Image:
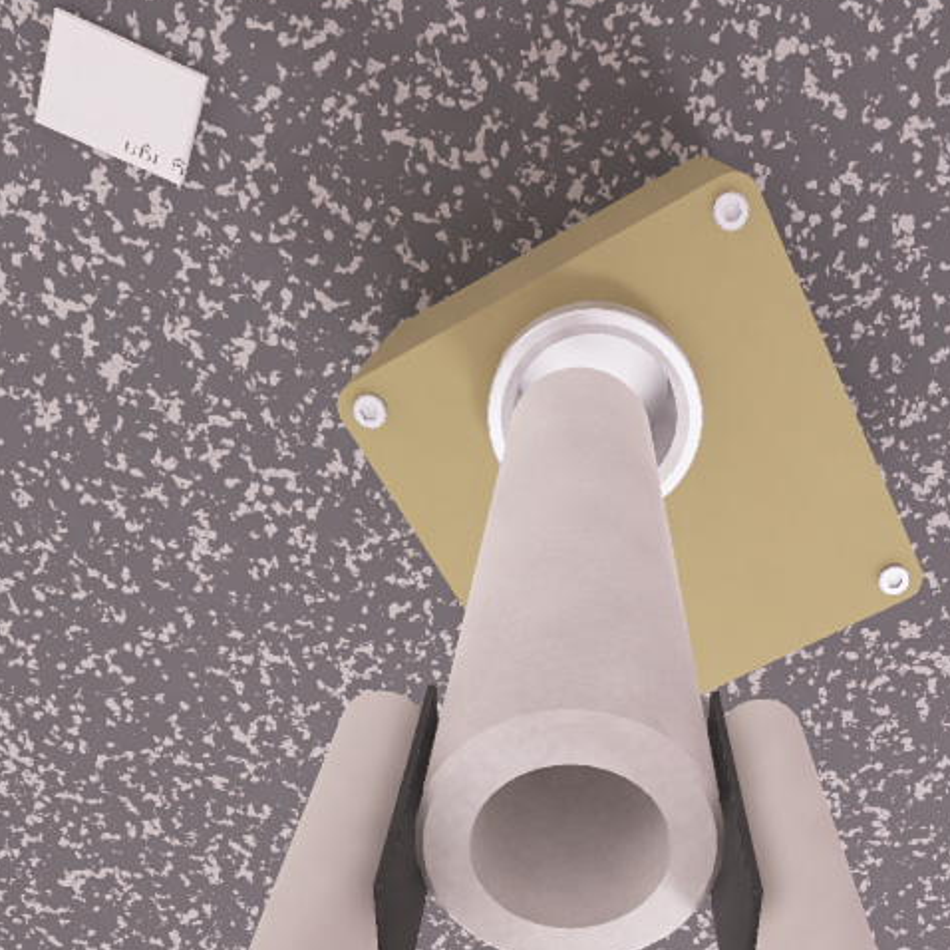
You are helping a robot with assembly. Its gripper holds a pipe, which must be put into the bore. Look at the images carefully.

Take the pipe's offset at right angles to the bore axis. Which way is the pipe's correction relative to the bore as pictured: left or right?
Right

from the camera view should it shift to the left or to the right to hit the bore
to the right
